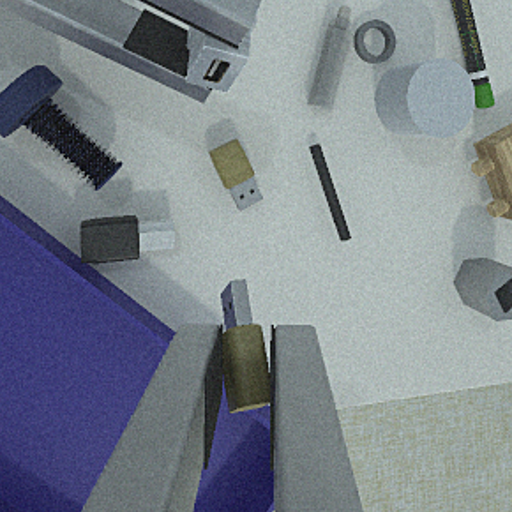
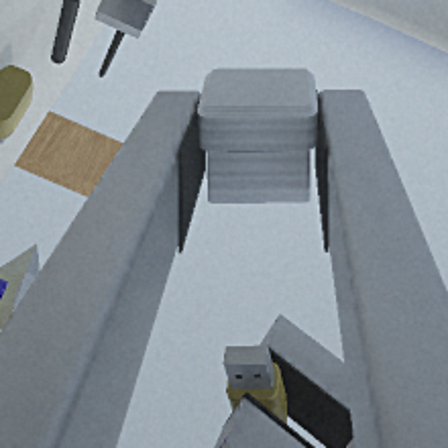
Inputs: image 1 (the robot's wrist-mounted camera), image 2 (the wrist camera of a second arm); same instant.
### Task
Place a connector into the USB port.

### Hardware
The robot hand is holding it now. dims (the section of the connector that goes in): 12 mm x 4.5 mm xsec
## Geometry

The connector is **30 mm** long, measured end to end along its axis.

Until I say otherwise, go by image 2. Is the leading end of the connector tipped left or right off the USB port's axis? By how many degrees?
Left, 9.0 degrees
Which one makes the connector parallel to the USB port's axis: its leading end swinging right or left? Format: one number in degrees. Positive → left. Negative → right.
-9.0
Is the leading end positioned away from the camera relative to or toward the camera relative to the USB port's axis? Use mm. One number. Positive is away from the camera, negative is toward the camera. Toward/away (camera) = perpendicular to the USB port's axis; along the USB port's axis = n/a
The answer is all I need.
+12.7
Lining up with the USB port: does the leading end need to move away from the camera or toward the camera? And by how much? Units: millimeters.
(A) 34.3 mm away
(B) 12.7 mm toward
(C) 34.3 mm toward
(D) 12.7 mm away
B
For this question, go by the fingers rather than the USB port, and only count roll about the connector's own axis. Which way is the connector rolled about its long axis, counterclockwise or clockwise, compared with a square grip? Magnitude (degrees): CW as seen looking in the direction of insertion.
Clockwise, 17.4 degrees
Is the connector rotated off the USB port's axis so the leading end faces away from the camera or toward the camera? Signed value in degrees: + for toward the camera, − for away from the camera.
+10.0
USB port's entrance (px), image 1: (216, 71)
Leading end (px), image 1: (232, 286)
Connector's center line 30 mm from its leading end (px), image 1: (250, 407)
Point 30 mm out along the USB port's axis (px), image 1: (207, 156)
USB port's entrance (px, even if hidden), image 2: (260, 180)
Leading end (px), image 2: (245, 354)
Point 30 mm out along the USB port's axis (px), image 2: (261, 288)
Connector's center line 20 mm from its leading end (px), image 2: (257, 396)
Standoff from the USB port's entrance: 64.9 mm
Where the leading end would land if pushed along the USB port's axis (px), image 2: (240, 145)
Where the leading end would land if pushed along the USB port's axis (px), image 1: (246, 88)
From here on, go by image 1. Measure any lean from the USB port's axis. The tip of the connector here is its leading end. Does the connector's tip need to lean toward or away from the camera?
It needs to lean toward the camera.
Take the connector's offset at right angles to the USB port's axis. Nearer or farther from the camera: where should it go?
nearer
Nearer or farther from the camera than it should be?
farther
